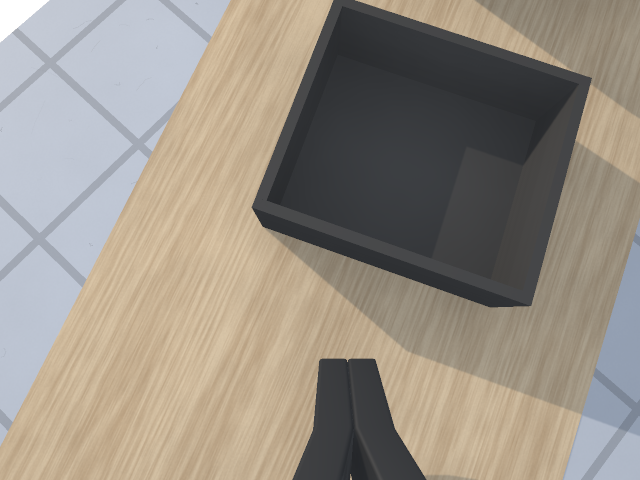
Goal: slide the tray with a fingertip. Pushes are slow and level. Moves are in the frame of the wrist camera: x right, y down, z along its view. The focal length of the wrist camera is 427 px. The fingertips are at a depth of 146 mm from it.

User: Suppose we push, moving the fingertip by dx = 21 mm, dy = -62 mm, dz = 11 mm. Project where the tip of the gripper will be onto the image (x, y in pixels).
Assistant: (400, 205)

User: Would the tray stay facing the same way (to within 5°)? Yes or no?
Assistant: Yes
